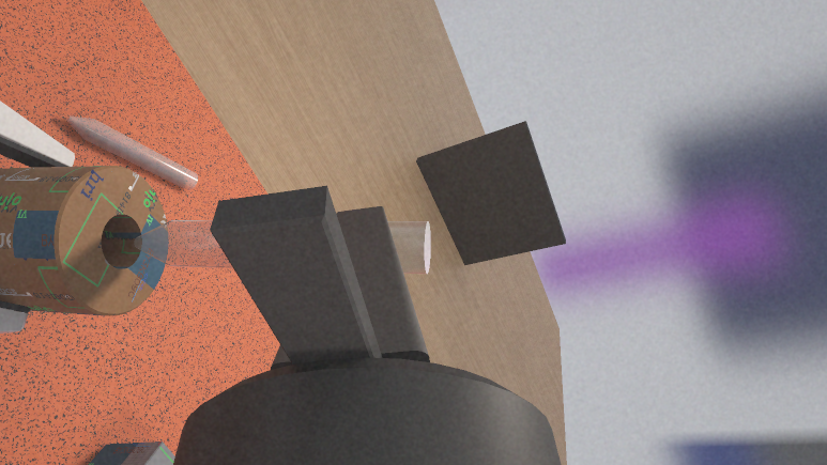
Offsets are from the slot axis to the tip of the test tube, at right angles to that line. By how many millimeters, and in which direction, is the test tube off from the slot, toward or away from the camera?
2.6 mm away from the camera
